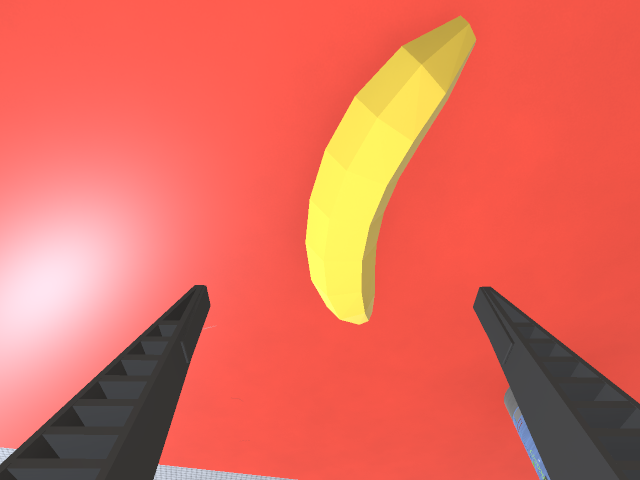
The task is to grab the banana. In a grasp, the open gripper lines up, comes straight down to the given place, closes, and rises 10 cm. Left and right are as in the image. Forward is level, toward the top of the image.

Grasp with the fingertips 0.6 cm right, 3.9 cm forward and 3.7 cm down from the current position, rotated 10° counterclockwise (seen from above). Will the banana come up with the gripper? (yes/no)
no
